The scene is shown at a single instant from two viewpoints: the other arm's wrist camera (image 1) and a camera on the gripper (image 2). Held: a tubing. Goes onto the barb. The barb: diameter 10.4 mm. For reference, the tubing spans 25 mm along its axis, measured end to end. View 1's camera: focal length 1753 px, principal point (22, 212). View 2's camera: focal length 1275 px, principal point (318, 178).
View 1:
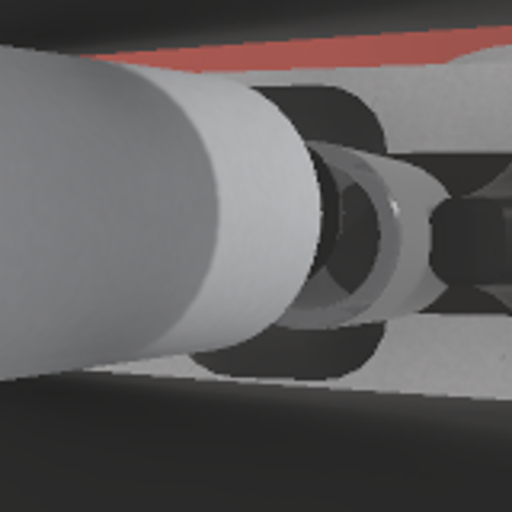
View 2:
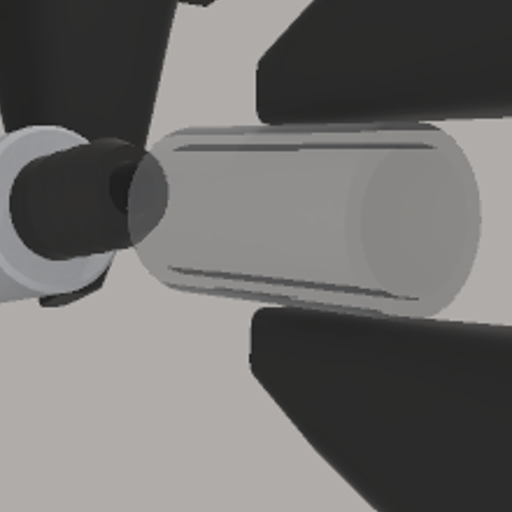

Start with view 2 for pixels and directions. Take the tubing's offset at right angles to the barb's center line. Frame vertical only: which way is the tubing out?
Toward the bottom
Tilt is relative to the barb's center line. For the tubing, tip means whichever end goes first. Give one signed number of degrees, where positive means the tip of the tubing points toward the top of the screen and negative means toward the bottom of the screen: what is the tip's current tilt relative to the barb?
9
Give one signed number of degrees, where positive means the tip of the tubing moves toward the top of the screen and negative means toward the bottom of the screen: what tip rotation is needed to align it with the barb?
-9
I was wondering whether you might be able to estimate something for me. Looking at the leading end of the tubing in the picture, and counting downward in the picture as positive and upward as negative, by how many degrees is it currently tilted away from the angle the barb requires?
-9°
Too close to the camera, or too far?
Too close.
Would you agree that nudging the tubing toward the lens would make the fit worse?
Yes
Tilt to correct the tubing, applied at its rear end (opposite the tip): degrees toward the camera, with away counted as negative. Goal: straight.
-3°
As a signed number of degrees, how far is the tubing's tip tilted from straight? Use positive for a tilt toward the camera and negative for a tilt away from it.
-3°
